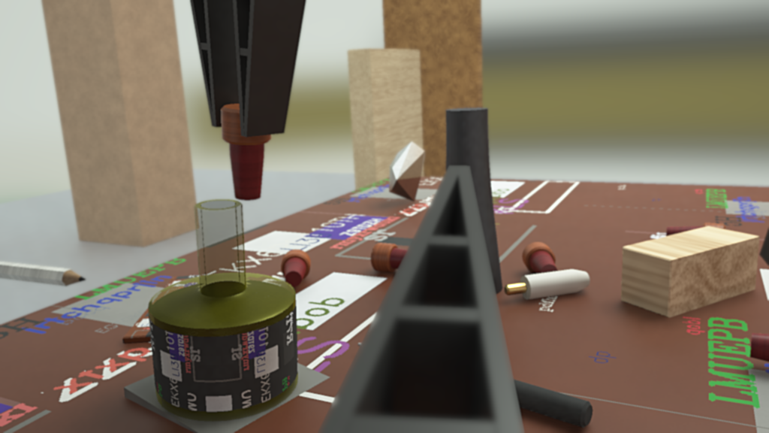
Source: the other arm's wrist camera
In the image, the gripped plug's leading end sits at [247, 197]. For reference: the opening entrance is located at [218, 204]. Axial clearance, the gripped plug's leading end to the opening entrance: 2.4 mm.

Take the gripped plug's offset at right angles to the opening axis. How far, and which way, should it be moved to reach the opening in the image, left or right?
10.5 mm left

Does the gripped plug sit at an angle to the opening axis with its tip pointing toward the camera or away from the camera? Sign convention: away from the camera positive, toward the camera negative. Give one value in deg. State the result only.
3

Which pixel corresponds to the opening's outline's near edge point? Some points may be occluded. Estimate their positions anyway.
[218, 208]

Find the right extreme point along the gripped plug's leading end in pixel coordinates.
[260, 196]

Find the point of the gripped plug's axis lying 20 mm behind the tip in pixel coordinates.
[246, 142]

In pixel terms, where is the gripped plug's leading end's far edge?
[247, 193]

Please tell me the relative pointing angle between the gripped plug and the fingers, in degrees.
0°

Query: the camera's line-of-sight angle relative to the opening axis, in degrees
76°

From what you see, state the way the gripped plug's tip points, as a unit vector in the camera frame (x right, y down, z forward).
[-0.05, 0.95, 0.30]

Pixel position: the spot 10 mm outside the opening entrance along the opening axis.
[216, 177]

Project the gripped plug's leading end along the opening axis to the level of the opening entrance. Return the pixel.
[248, 203]

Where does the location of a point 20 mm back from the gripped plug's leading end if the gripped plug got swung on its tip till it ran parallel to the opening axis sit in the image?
[245, 142]
